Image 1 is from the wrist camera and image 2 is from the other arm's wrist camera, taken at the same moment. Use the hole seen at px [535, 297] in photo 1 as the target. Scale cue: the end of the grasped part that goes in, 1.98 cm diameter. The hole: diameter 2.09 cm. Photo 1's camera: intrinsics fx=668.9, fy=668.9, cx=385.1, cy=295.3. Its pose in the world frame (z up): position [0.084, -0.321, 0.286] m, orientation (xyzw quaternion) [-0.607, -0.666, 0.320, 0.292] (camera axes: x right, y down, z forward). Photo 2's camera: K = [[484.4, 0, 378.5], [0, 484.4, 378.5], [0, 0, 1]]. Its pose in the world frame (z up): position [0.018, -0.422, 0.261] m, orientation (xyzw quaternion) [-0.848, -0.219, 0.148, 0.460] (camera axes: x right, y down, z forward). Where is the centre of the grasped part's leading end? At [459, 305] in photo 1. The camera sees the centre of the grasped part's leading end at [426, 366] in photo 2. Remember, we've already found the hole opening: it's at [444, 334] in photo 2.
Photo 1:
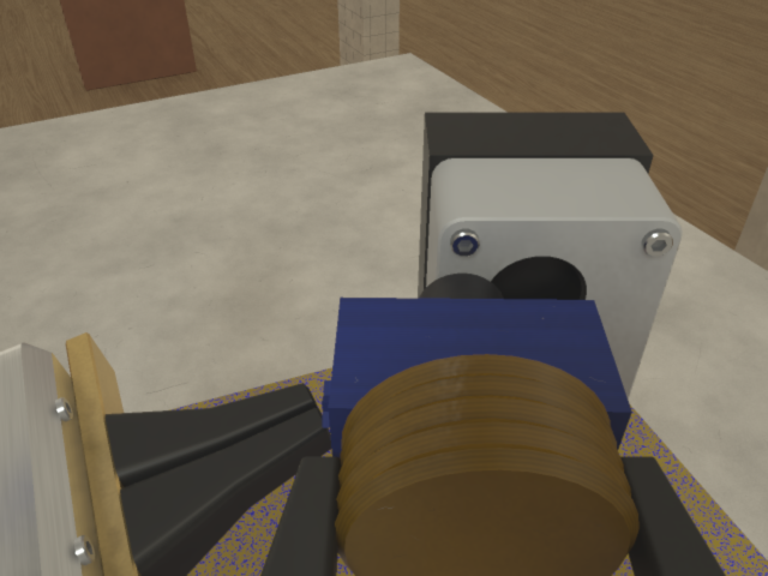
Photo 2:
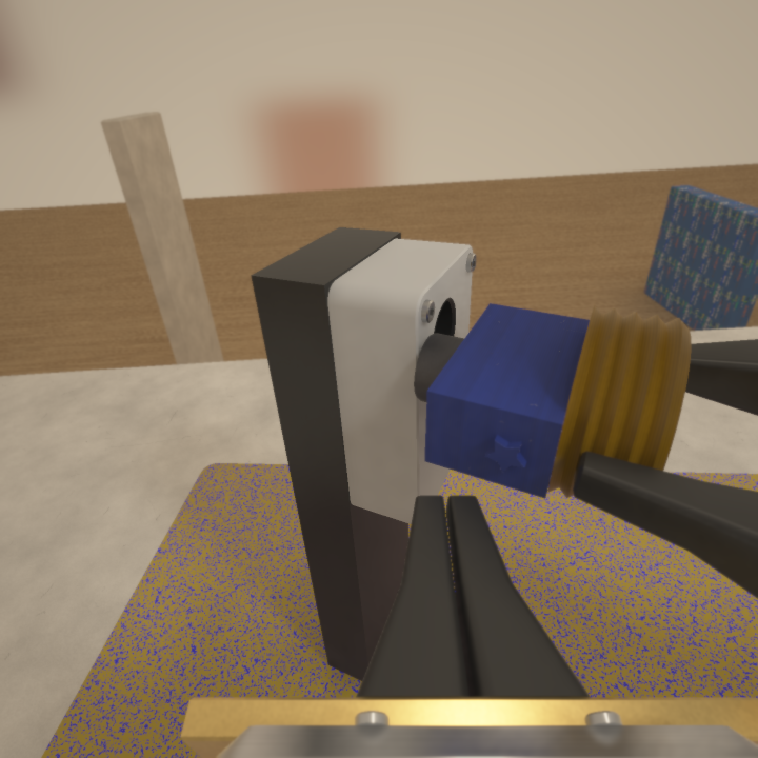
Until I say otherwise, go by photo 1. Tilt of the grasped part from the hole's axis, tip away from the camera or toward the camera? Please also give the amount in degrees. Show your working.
If it were straight, the grasped part would be seen about 40° from end-on
It's seen about 41° from end-on
Its tail end leans 41 - 40 = 1° away from the camera, so its tip points toward the camera
=> Toward, 1°
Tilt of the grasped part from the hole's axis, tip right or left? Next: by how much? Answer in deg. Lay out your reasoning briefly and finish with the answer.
Tip at [459, 305]
50 mm back along its center line: [479, 500]
If it were straight, that would be at [485, 495]
The difference has a component of 7.2 px left
At about 5.96 px/mm, that's 7.2 / 5.96 = 1.2 mm
Its tail end leans asin(1.2 / 50) = 1° that way, so its tip points right
=> Right, 1°
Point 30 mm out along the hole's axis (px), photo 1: [562, 397]
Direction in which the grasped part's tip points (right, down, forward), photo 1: [0.02, -0.65, 0.76]
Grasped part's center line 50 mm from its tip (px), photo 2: [617, 410]
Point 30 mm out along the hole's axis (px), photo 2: [545, 351]
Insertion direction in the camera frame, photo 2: [-0.90, -0.19, 0.39]
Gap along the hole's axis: 0.5 mm
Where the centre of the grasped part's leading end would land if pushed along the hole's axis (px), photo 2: [425, 366]
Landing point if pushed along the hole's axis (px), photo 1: [459, 304]
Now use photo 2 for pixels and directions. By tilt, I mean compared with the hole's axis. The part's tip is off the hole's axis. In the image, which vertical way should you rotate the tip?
Down
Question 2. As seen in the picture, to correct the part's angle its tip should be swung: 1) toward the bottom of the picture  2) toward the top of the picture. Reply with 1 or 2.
1
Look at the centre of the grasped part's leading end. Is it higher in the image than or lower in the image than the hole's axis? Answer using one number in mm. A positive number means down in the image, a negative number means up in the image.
10.2
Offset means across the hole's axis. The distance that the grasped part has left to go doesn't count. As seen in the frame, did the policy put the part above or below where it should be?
Below
